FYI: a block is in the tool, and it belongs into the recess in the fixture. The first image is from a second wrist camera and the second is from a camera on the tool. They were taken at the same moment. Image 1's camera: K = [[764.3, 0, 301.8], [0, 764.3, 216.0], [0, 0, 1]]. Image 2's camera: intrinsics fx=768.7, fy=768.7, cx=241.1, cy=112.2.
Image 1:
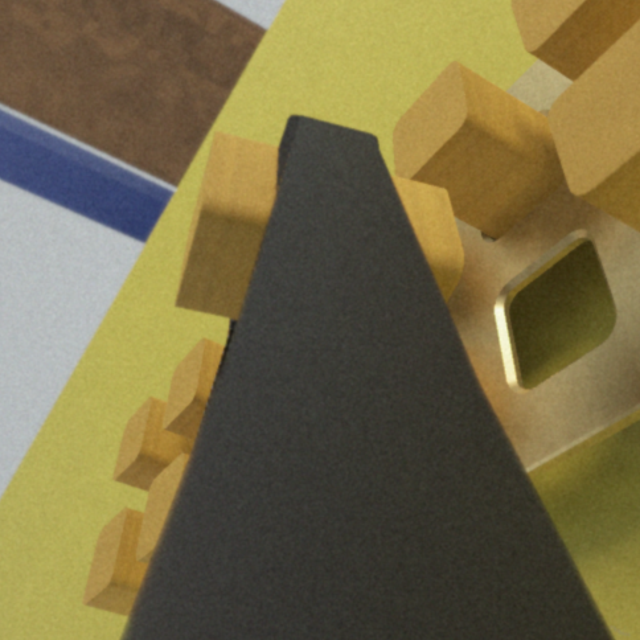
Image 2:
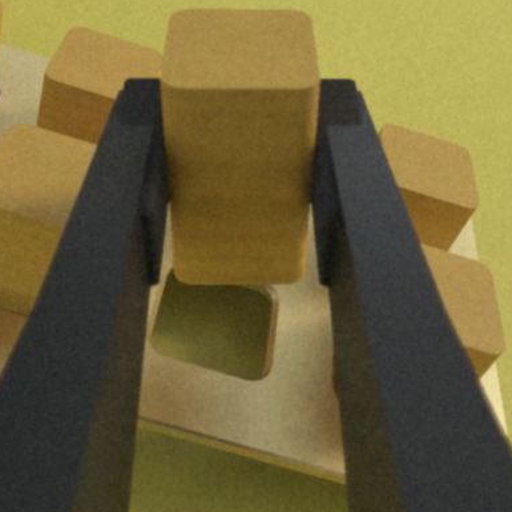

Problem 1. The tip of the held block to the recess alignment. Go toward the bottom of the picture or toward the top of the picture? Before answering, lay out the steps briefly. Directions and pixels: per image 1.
Leading end at (428, 271), recess at (549, 310)
Gap along the axis ≈ 23.4 mm
Pushed straight in, it lands at (544, 329)
Its miss has a component of 19.7 px toward the bottom of the picture
Scale that way ≈ 6.24 px/mm
Offset = 19.7 / 6.24 = 3.2 mm
Answer: up
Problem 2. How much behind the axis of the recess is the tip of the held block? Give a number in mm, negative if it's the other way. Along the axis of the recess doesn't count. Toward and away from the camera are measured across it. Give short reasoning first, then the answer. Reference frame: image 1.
Image 1: leading end at (428, 271), recess at (549, 310)
Image 2: leading end at (239, 236), recess at (216, 315)
Let g be the gap along the axis, d the offset away from image 1's camera, and s the offset downward in image 1
s ≈ 3.2 mm
In image 1 it looks 17.7 mm out along the axis: 0.78 g + 0.62 d - 0.01 s = 17.7
In image 2 it looks -1.5 mm across the axis (right is positive): -0.74 d - 0.68 s = -1.5
Solving: g = 23.5 mm, d = -0.9 mm
Answer: -0.9
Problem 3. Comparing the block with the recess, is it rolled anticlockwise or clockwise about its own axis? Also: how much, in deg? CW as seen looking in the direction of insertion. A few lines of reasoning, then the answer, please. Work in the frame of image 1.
Across its leading end, its midline runs from (404, 318) to (455, 220)
Matched to the recess, that would run from (403, 312) to (456, 226)
So it's rolled about 7° anticlockwise
Answer: 7 degrees anticlockwise
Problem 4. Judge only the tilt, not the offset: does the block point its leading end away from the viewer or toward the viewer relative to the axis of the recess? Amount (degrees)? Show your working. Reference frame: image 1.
If it were straight, the block would be seen about 60° from end-on
It's seen about 70° from end-on
Its back end leans 70 - 60 = 10° away from the viewer, so its leading end points toward the viewer
Answer: 10 degrees toward
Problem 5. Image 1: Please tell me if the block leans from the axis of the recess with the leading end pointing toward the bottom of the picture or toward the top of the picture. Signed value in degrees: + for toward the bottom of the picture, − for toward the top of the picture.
-13
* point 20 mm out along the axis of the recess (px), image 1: (452, 260)
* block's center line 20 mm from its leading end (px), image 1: (300, 241)
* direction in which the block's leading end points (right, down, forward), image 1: [0.96, 0.23, 0.17]
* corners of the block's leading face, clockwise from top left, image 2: (181, 193), (298, 194), (306, 284), (172, 284)
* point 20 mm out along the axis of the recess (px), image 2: (247, 241)
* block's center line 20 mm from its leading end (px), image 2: (239, 137)
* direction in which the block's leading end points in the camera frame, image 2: [0.00, 0.81, 0.59]
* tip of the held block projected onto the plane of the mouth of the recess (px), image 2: (203, 324)
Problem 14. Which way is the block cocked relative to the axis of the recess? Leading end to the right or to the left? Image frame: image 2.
right
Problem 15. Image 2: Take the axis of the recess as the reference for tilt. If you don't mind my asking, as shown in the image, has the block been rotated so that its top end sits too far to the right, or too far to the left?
Its top end sits 16° too far to the left.
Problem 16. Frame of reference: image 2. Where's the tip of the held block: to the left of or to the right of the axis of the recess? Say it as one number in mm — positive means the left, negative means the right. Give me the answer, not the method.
1.5
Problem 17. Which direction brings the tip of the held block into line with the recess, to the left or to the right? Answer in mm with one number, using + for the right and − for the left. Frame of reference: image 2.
1.5
